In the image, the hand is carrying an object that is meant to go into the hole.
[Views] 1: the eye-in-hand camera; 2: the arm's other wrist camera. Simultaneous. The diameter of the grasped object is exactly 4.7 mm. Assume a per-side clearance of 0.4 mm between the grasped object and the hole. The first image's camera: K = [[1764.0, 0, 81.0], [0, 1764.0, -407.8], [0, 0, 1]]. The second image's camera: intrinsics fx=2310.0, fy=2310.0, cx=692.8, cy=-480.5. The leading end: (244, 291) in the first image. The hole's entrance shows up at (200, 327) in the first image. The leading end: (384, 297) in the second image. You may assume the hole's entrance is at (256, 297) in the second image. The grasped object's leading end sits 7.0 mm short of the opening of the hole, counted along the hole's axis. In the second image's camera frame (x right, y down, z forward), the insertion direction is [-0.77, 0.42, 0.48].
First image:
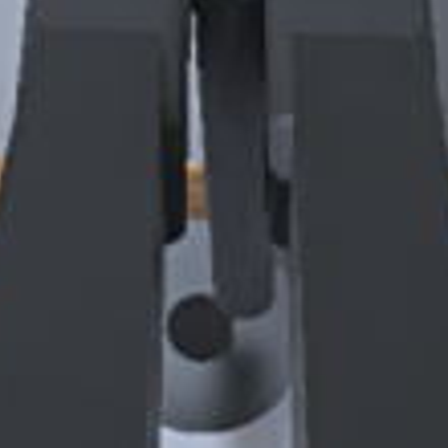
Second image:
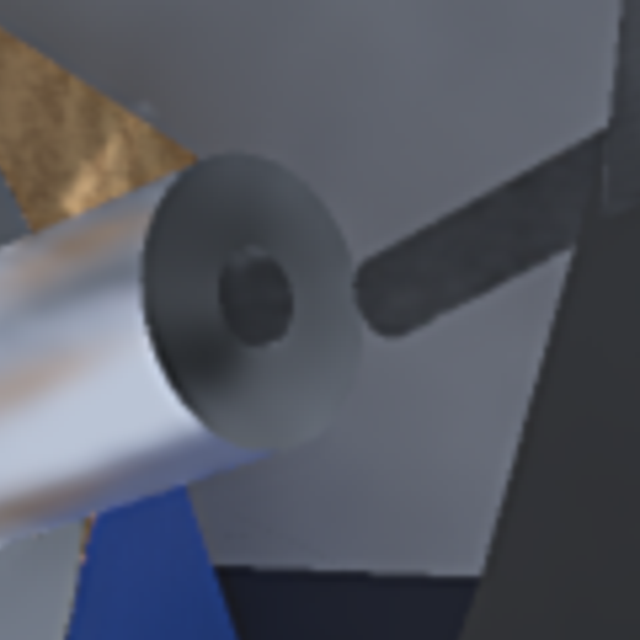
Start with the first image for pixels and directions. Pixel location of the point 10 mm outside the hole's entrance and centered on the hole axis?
(199, 267)
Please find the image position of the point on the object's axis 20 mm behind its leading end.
(234, 128)
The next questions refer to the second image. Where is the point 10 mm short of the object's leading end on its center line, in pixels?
(514, 227)
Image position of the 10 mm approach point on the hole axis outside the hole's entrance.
(381, 249)
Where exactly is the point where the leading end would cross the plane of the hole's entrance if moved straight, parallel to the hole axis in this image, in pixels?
(298, 330)
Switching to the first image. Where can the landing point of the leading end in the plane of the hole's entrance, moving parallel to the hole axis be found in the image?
(243, 333)
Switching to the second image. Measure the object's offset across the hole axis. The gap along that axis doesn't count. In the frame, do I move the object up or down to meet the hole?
up
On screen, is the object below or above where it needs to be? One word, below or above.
below
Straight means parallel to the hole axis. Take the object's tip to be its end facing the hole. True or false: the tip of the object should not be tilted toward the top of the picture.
False
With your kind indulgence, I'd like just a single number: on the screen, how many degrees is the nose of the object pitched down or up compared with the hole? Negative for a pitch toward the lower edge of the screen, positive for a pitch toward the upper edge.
-6°
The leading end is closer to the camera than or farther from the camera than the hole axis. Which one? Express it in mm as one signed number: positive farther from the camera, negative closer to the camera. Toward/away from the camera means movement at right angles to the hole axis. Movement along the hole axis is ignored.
2
